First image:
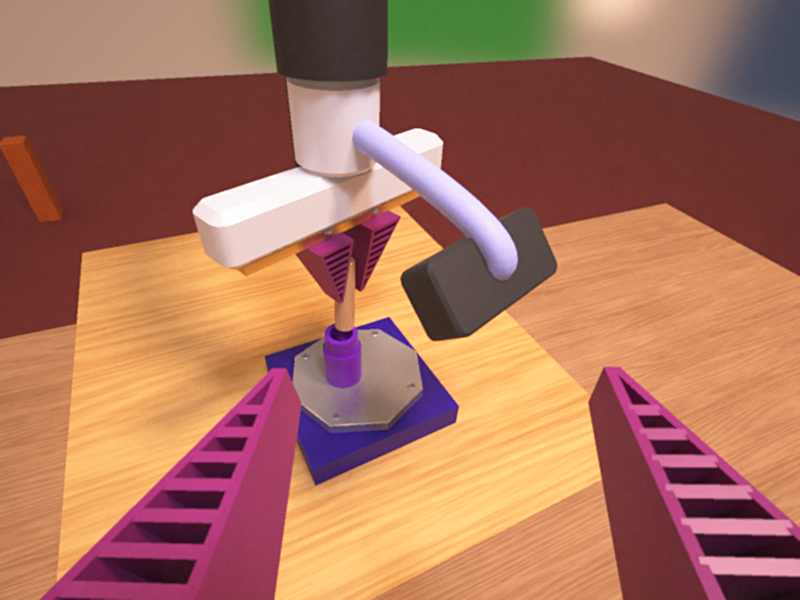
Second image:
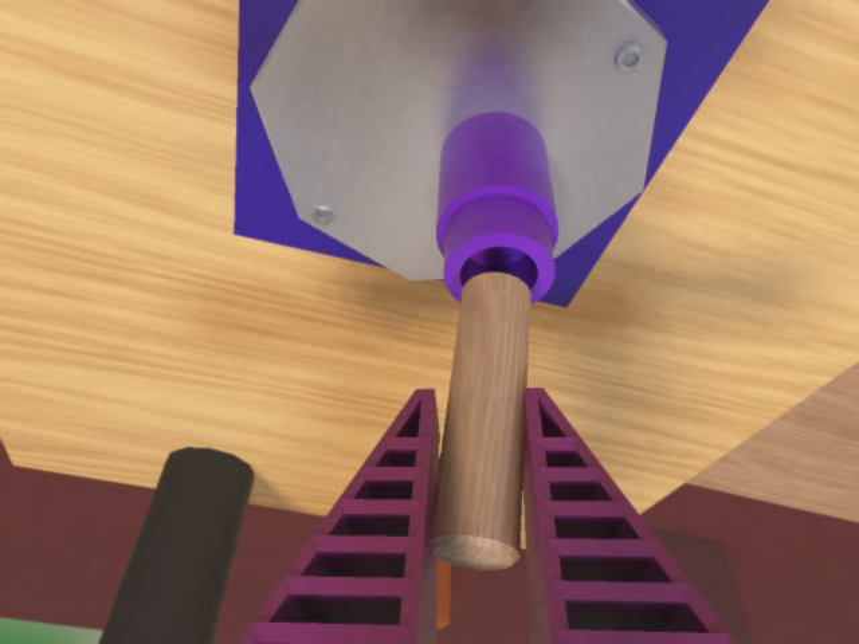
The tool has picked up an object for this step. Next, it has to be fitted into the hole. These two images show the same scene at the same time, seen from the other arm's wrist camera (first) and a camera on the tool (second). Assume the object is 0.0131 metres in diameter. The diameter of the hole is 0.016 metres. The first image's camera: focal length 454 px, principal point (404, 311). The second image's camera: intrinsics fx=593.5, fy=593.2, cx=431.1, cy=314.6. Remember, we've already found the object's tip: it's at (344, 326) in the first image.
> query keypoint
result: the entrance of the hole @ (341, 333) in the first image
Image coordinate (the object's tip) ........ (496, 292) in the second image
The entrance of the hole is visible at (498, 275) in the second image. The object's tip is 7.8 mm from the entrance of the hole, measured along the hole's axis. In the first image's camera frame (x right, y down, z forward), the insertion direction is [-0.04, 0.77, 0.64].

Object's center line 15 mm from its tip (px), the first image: (344, 307)
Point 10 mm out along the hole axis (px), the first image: (340, 322)
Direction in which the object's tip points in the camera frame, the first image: [-0.07, 0.83, 0.55]
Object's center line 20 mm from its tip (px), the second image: (488, 380)
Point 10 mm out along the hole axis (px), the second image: (500, 312)
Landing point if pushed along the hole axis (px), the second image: (495, 264)
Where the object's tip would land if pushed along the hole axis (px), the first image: (345, 334)

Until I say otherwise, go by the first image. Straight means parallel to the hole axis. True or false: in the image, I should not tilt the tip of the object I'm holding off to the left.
True

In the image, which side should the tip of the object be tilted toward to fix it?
Right

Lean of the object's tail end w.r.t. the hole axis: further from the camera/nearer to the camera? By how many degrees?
Further, 6 degrees

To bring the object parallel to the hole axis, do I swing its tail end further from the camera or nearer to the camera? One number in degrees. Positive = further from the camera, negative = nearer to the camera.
-6

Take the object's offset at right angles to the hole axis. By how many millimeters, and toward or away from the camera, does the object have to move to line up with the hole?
2.0 mm away from the camera.

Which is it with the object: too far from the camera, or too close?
Too close to the camera, 2.0 mm.

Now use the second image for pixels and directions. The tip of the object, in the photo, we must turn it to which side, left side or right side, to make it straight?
left

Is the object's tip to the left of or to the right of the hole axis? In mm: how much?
Left, 0.6 mm

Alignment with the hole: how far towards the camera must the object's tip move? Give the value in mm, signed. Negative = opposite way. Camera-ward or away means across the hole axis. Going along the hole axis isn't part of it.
-3.3
